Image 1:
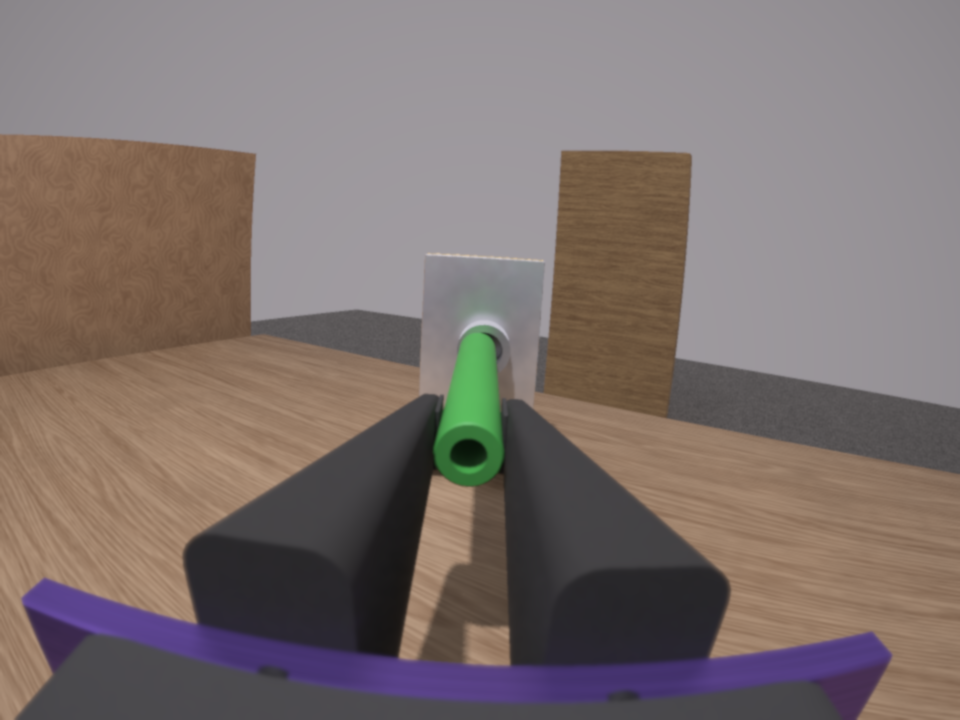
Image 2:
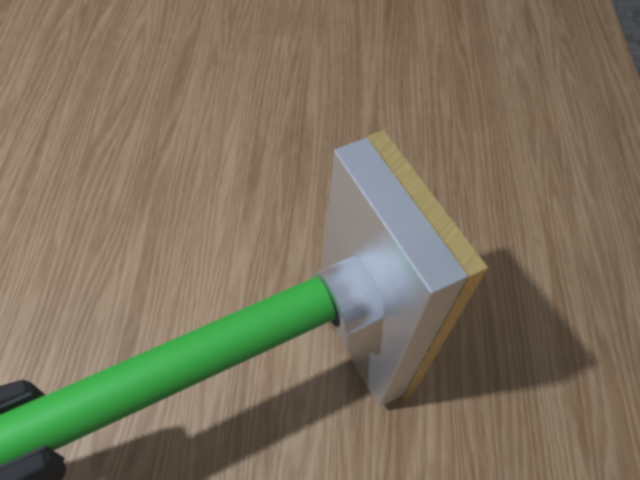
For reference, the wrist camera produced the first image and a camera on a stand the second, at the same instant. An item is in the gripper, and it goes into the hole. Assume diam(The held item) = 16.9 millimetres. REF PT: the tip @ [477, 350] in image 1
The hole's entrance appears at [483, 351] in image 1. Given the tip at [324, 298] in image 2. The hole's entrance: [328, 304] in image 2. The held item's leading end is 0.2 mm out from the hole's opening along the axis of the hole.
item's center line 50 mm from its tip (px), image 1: [475, 376]
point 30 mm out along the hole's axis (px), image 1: [482, 365]
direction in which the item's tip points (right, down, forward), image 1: [0.01, -0.21, 0.98]
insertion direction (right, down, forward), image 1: [0.02, -0.20, 0.98]
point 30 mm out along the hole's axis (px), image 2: [251, 339]
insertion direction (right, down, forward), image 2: [0.89, -0.36, 0.28]
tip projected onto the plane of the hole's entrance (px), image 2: [324, 298]
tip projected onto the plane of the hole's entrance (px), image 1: [477, 350]
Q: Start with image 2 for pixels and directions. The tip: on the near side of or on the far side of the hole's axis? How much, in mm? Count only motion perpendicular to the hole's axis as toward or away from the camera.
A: far side, 0.9 mm
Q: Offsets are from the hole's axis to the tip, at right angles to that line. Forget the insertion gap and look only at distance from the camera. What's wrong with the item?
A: Too far from the camera.
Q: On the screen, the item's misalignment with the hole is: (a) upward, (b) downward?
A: (a) upward
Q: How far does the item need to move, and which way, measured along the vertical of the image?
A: 2.8 mm toward the bottom
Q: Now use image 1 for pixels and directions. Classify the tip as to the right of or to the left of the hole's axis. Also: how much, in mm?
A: left, 2.9 mm
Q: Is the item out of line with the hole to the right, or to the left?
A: left
